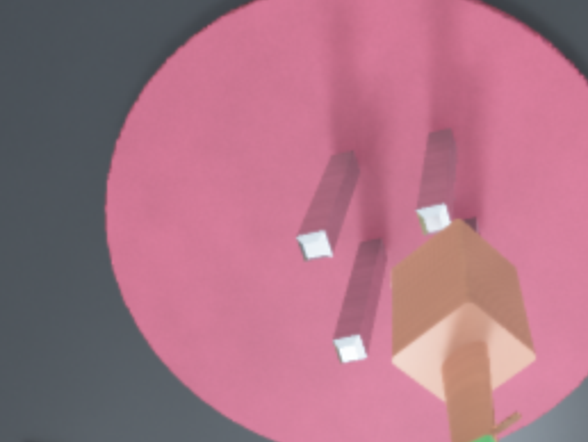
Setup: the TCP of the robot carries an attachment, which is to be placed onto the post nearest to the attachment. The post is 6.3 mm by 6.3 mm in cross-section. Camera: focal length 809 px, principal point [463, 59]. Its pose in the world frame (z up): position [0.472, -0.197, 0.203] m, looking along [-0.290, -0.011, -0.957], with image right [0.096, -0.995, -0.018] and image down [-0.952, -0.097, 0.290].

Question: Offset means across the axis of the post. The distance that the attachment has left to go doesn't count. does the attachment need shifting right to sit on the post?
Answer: no
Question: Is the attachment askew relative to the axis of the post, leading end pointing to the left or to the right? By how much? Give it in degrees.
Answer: 7° left
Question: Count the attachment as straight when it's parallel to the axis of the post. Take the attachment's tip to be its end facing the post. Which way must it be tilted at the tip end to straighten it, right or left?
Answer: right
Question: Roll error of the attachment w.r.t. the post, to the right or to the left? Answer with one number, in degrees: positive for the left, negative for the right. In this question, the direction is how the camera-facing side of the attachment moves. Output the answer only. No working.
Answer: 28
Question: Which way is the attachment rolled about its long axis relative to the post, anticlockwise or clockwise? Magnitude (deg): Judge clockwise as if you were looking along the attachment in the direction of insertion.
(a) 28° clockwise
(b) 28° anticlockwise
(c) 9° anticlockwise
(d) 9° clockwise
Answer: b
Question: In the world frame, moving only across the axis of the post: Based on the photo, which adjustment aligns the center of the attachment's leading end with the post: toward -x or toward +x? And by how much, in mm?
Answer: 1.8 mm +x
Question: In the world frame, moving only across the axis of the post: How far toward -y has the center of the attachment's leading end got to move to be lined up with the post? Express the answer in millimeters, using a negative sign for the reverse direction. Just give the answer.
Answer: -4.9
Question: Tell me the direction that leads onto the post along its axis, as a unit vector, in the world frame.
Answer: [0.00, 0.00, -1.00]
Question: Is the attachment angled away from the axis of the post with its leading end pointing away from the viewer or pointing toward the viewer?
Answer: toward
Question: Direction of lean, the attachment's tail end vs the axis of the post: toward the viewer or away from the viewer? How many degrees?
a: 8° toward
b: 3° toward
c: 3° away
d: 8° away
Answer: d
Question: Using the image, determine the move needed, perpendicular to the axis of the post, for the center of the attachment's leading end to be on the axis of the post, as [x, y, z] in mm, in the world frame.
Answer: [1.8, 4.9, 0.0]
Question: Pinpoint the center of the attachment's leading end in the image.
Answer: [454, 269]
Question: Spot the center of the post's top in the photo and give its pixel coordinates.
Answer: [433, 223]
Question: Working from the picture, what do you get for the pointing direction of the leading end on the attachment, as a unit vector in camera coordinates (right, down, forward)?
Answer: [-0.09, -0.42, 0.90]
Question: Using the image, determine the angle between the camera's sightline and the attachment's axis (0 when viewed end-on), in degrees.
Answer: 40
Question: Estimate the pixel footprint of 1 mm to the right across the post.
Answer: 4.8
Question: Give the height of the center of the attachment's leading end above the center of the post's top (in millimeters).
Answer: 14.3
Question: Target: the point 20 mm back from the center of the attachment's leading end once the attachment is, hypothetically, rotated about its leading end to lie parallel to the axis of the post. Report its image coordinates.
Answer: [450, 333]
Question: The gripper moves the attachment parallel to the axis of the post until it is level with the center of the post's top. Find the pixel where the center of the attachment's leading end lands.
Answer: [456, 233]
